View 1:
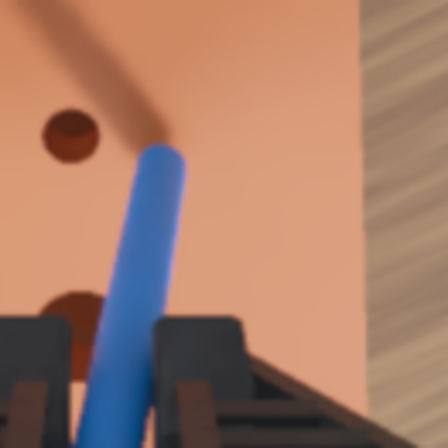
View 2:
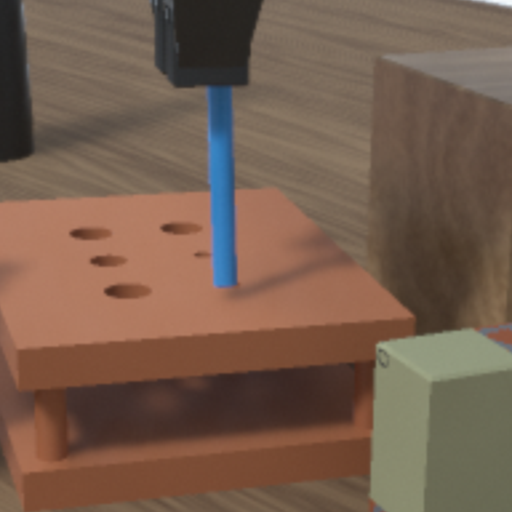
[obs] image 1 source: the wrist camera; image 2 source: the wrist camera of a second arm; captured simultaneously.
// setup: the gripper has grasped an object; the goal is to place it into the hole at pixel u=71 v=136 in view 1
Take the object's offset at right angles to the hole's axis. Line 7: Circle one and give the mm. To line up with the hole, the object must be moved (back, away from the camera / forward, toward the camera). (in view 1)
Forward, toward the camera, 2 mm
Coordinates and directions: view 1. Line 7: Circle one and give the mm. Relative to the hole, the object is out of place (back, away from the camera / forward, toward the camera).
Back, away from the camera, 2 mm
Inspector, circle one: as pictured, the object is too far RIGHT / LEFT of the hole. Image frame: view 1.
Right
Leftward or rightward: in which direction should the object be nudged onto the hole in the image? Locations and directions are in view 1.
Leftward
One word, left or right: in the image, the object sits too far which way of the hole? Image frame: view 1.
right
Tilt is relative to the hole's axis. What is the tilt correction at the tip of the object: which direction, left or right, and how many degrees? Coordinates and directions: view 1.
Left, 5°
